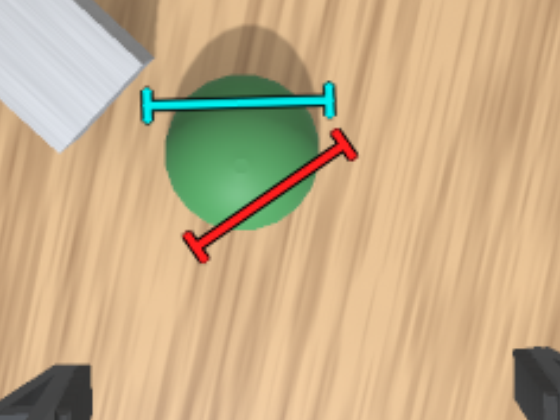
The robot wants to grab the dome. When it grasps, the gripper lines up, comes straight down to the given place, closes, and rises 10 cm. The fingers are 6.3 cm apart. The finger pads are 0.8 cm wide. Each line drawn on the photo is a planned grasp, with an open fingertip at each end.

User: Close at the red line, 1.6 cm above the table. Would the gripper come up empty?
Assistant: Yes
